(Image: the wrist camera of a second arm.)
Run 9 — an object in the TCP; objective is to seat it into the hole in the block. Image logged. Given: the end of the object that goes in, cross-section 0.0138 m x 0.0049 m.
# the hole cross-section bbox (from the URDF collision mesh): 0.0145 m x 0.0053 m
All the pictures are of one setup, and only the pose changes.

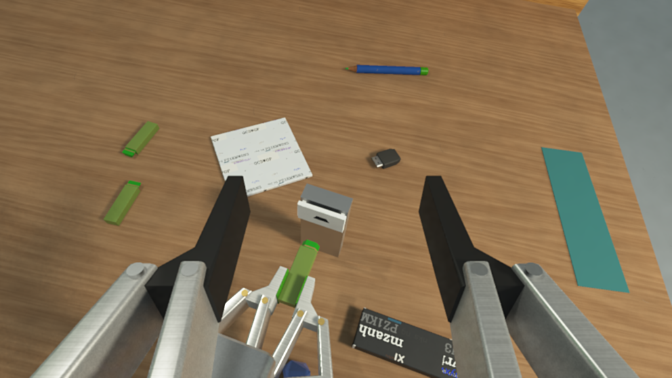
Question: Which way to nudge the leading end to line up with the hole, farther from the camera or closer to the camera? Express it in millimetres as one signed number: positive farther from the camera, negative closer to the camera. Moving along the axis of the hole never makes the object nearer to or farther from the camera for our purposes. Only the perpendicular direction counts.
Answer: 0.0

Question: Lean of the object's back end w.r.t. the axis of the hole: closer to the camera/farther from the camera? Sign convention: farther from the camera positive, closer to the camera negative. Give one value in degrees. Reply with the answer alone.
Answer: 0

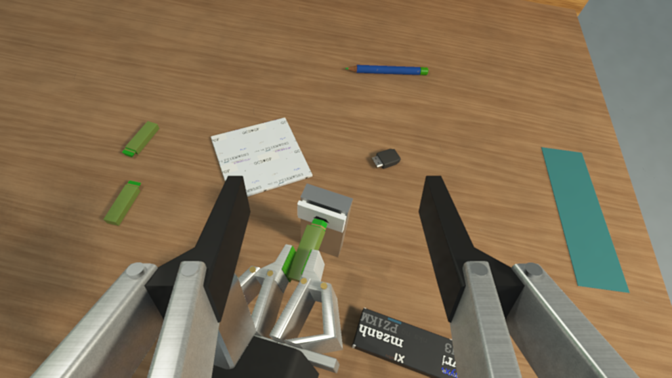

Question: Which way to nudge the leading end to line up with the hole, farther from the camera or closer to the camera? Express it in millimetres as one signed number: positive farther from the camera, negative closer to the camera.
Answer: 2.8

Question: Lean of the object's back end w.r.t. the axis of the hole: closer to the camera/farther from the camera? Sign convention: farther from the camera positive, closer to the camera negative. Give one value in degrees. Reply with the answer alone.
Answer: 8

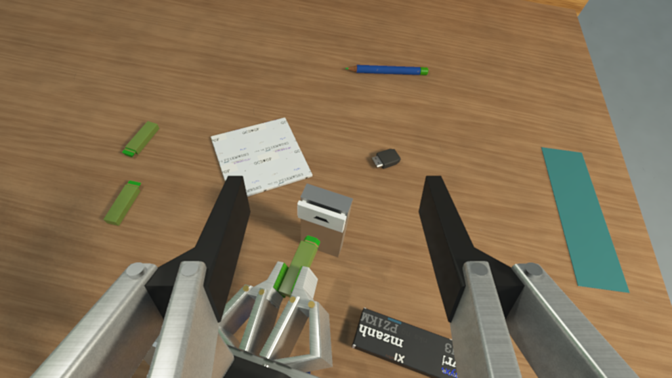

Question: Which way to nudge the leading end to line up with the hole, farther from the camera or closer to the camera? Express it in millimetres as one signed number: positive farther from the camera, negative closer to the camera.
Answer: -11.5

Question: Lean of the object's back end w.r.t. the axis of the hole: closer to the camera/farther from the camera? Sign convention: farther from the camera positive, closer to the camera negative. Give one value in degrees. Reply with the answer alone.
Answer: 2

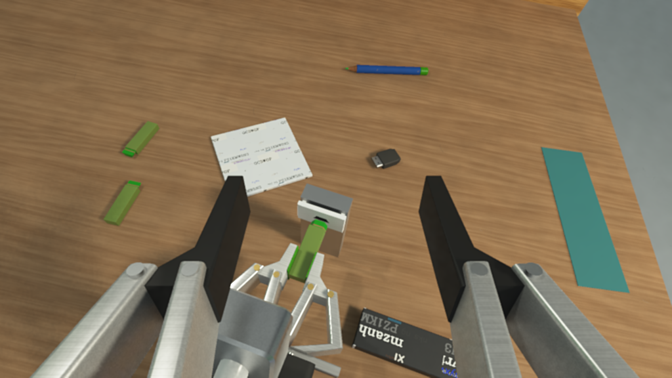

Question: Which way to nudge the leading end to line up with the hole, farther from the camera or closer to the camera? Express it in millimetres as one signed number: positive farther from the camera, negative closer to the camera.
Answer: 0.0

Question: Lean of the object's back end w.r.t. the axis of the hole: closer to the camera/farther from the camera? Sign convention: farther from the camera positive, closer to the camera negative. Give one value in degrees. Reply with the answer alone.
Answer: 0

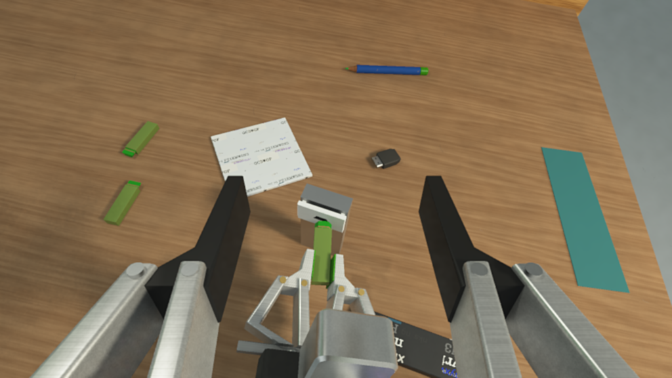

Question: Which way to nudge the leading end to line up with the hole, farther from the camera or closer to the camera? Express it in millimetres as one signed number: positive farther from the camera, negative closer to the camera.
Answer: 1.0

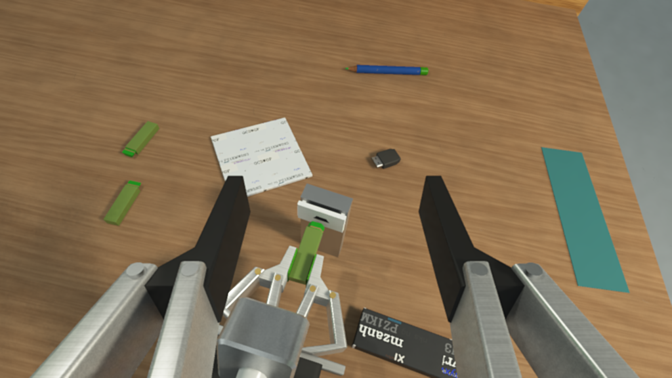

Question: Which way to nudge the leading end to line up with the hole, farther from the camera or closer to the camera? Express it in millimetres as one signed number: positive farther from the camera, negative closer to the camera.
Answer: -4.6

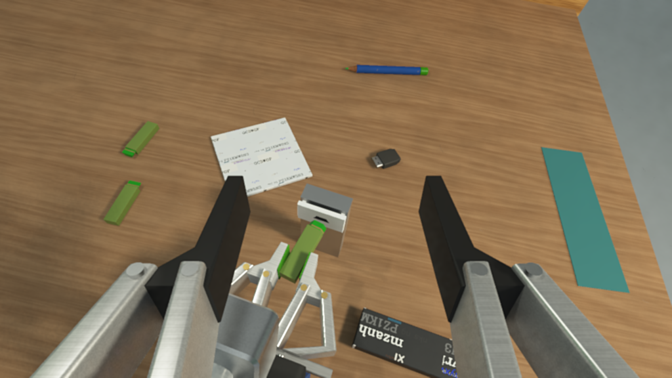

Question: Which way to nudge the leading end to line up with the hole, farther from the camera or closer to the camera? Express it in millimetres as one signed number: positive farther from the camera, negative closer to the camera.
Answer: 5.0

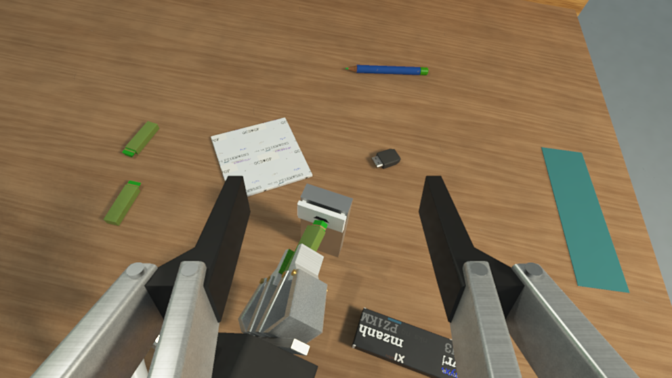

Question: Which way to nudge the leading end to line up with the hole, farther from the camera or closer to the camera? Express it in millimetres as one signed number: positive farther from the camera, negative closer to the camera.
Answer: -1.8

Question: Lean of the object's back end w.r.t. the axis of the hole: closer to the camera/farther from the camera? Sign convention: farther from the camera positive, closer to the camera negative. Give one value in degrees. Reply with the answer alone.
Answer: 2
